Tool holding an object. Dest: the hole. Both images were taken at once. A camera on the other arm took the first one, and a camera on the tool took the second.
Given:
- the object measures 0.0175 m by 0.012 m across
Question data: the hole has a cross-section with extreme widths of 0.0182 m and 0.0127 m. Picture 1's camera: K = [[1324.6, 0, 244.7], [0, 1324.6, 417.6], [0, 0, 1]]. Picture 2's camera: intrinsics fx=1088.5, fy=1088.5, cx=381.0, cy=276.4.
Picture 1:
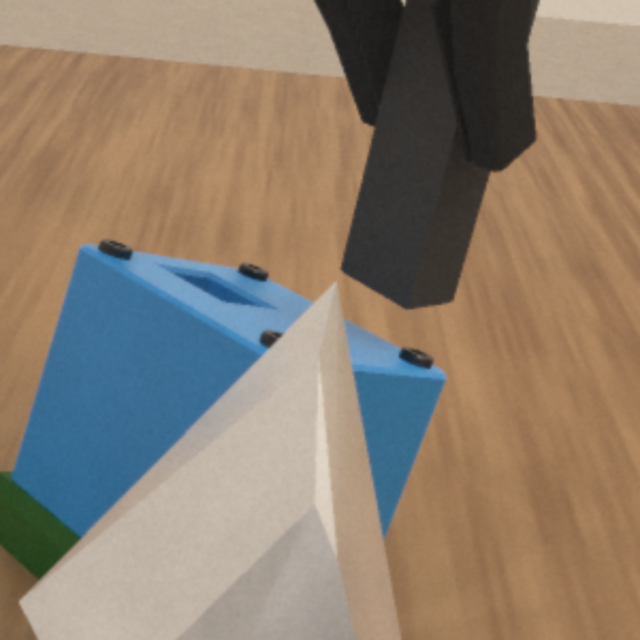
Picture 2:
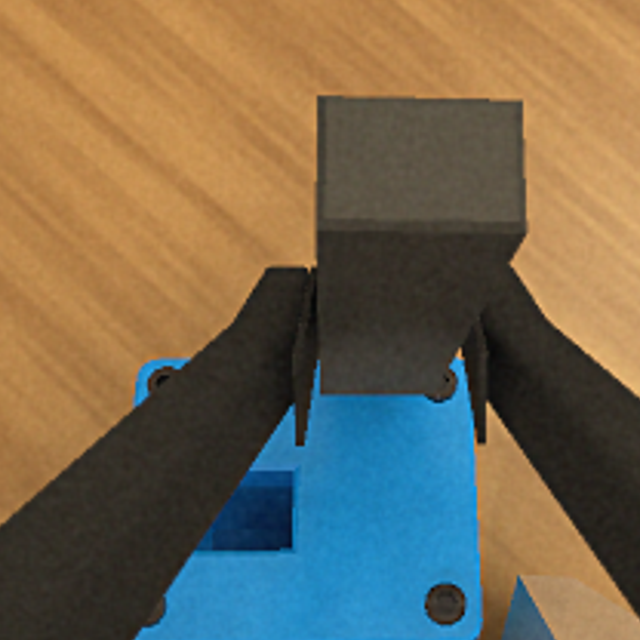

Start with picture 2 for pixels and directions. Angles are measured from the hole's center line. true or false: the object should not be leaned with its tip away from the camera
true

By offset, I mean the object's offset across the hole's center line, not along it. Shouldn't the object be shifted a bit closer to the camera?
Yes

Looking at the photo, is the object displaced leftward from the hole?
No

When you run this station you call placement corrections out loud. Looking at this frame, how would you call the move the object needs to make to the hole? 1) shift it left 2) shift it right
1

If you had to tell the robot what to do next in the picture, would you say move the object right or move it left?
I'd say move it left.
